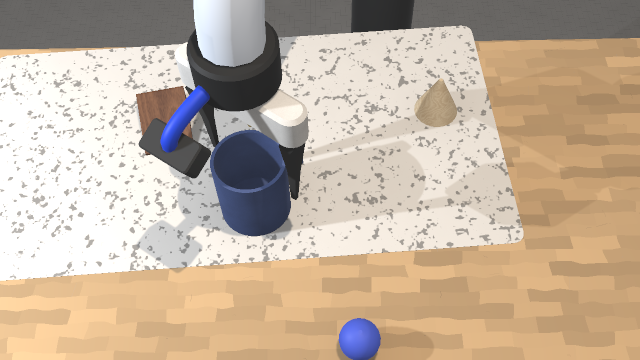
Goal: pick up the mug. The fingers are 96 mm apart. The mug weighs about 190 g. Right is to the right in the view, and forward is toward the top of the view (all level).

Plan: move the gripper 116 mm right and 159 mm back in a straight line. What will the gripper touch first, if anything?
The mug
